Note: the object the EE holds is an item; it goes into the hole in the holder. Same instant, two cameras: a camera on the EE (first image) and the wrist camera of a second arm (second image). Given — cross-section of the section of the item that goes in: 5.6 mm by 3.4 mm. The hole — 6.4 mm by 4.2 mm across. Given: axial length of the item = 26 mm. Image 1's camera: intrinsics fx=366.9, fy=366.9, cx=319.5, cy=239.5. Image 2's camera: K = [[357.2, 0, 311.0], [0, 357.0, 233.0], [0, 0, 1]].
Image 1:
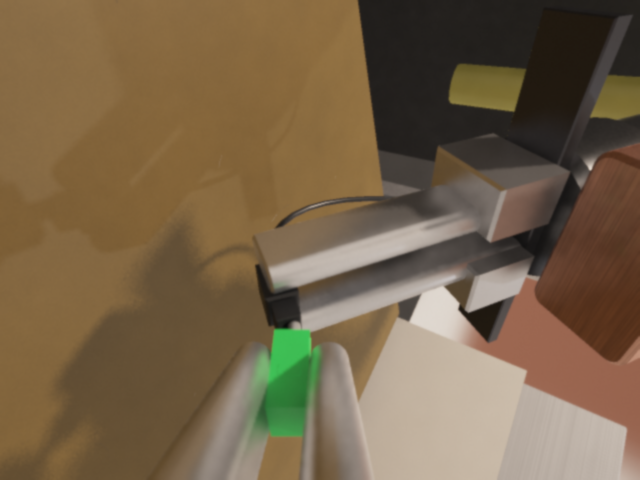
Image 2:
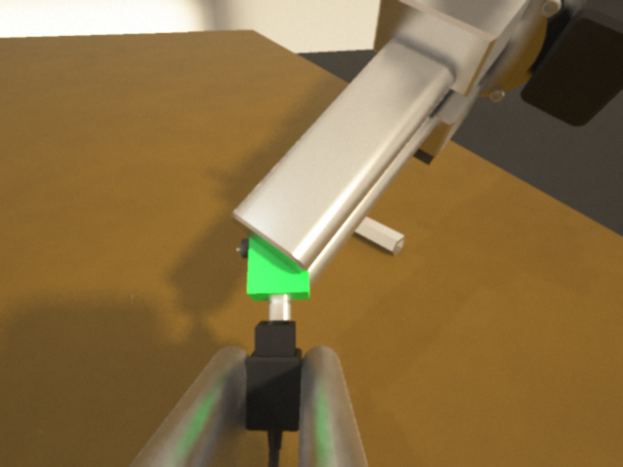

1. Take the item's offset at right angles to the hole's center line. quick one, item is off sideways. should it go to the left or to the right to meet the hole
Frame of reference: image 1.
to the left
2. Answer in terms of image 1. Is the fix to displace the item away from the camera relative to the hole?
Yes
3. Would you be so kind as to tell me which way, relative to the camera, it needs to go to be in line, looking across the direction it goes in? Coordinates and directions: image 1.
Away from the camera
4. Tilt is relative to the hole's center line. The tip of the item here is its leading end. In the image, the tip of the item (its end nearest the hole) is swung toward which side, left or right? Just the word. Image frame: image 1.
right
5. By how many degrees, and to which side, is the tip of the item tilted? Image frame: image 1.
19° to the right
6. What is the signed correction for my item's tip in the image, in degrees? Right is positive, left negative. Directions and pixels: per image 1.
-19°
